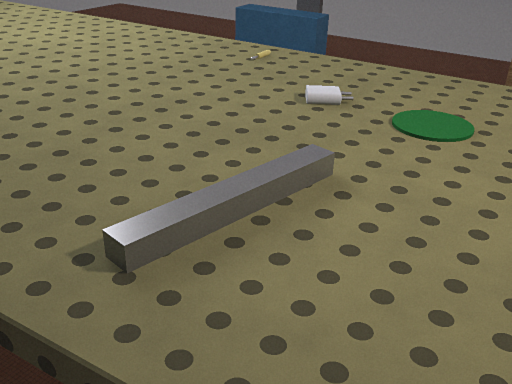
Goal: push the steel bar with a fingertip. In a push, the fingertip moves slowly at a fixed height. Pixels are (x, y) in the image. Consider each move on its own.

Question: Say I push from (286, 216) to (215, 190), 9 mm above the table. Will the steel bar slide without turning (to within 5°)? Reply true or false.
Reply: false

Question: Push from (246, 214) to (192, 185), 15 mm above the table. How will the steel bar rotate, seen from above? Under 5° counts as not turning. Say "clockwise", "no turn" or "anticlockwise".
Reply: clockwise

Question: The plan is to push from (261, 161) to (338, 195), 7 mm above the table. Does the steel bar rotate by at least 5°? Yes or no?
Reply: Yes

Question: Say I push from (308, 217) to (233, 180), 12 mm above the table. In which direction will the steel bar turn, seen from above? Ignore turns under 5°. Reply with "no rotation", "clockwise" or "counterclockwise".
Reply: counterclockwise

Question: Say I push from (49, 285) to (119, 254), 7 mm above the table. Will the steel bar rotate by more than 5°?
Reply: No
